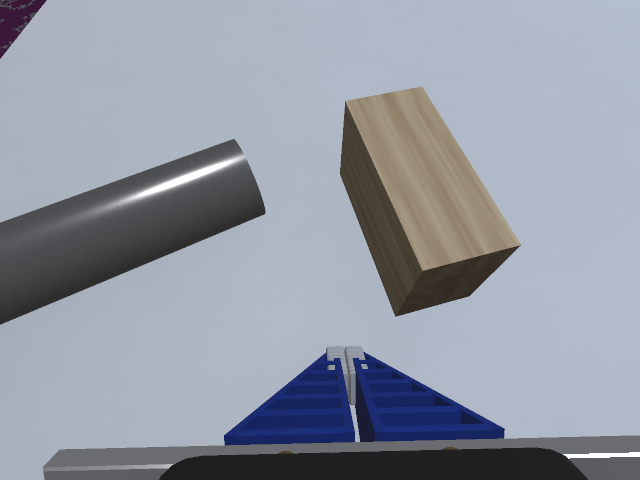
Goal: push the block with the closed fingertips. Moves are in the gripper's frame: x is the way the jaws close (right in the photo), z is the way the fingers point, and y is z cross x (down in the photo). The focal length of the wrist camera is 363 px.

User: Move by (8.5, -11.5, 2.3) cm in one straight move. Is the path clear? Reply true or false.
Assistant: false

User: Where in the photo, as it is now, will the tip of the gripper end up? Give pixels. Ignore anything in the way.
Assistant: (552, 57)

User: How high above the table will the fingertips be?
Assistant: 6.0 cm
